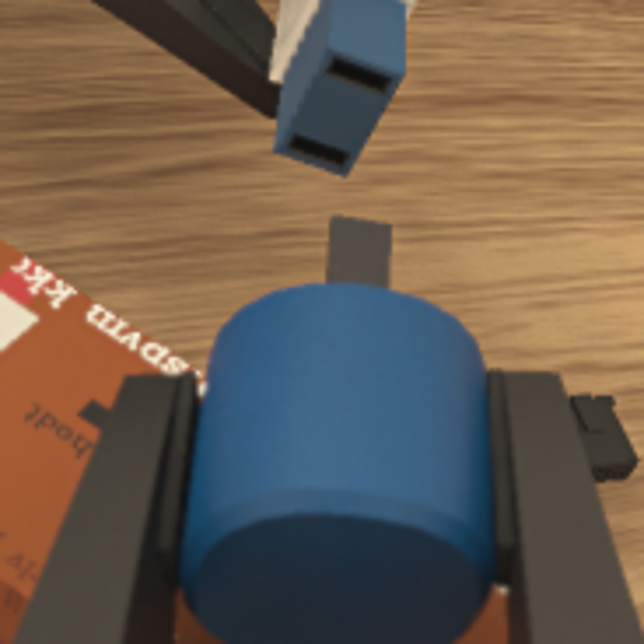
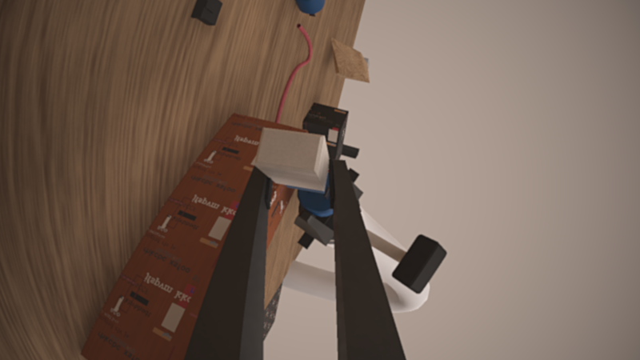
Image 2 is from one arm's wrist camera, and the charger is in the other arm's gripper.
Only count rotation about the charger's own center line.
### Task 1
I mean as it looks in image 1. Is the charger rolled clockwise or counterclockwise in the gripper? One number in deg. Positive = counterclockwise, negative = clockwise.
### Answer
-12
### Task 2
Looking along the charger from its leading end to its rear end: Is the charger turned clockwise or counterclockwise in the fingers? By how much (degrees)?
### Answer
12° counterclockwise
